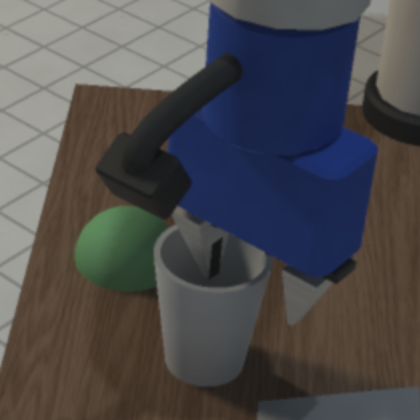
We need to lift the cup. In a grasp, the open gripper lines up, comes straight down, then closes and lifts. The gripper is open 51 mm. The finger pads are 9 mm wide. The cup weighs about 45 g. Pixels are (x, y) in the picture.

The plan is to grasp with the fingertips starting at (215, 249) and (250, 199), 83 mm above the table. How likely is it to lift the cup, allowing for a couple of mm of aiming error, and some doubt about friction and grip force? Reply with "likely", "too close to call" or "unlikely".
unlikely
